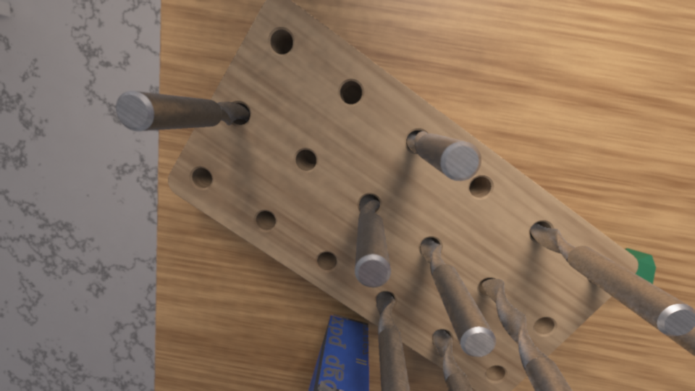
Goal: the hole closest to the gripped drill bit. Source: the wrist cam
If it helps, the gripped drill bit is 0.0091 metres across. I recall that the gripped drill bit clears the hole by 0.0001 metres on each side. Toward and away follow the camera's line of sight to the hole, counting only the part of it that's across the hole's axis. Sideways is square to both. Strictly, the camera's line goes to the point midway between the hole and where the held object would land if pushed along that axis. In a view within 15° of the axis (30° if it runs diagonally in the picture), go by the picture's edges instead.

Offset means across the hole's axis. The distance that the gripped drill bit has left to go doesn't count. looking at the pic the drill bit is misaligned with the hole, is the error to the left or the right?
to the right
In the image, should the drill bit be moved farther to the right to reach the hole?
No
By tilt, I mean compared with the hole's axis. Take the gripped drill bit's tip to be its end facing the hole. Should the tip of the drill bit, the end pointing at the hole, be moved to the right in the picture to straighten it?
No
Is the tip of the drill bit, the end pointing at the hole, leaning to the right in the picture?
Yes
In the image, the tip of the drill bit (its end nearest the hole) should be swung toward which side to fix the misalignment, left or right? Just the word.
left
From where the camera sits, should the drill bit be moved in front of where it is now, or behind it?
behind
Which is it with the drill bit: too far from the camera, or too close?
Too close to the camera, 3.3 mm.
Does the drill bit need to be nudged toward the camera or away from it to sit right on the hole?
Away from it
